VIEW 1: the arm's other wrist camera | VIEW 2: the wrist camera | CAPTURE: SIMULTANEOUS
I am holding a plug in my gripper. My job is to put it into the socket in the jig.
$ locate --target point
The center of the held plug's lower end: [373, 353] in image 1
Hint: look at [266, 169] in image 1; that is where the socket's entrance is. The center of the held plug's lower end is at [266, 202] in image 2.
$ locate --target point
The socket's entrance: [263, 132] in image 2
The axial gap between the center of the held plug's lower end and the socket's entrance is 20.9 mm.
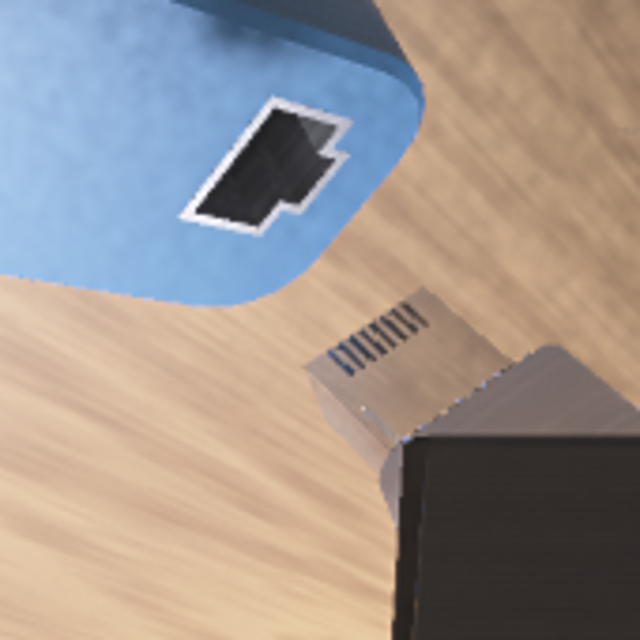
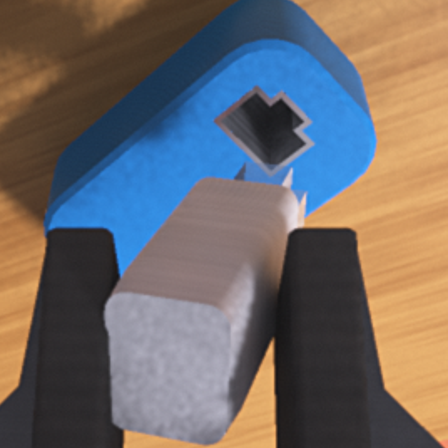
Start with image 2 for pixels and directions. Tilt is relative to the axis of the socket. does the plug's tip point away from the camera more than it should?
yes
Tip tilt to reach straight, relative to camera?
14.6° toward the camera.
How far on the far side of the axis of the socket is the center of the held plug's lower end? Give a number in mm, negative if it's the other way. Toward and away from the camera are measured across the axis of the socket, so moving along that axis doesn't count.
-0.7
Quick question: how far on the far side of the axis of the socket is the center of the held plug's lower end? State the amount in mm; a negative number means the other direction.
-0.7
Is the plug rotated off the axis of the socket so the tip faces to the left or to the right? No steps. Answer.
Right
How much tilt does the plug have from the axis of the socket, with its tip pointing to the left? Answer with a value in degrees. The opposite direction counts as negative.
-13.5
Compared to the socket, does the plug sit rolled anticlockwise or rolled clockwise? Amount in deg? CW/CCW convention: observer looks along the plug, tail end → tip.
Clockwise, 42.4°
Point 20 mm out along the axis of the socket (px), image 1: [362, 352]
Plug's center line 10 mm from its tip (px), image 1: [445, 419]
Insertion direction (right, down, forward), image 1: [-0.44, -0.81, 0.38]
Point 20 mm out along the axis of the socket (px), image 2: [270, 202]
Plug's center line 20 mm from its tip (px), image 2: [233, 257]
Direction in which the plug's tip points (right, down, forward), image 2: [0.31, -0.42, 0.85]
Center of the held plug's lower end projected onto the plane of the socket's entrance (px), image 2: [260, 128]
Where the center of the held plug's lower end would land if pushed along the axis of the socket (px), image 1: [271, 162]
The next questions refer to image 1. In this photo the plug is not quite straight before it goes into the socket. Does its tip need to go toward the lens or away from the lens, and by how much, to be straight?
Toward the lens, 13.9°
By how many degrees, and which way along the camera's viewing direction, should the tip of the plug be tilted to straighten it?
13.9° toward the camera
